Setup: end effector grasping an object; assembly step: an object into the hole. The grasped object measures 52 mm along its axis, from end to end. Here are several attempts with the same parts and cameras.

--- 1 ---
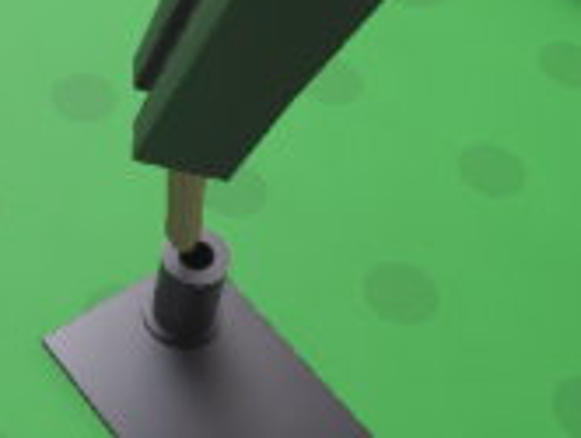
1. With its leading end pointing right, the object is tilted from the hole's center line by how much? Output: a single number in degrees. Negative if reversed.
+5
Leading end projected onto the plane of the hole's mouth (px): (180, 254)

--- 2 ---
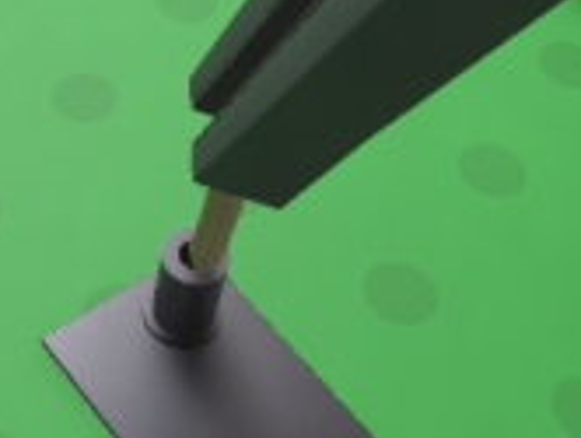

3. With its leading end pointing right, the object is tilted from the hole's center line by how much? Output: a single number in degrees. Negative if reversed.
-3
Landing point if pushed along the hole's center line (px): (202, 267)

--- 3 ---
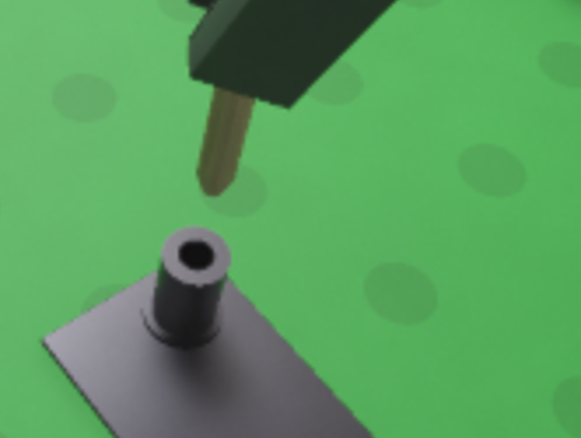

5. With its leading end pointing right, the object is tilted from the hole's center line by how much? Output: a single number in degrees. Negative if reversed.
0
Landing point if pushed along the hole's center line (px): (196, 255)

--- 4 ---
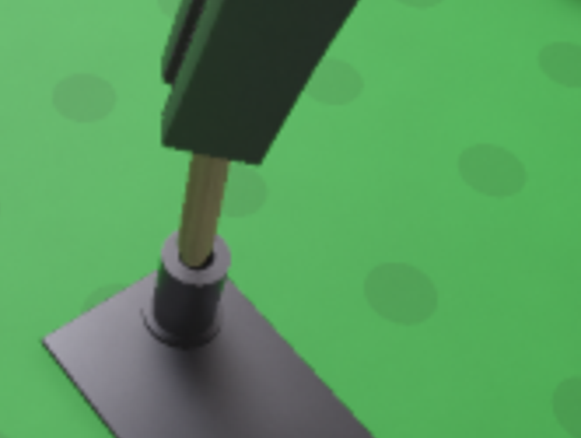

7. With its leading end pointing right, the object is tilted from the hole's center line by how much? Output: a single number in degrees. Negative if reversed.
+2
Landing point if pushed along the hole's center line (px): (190, 268)
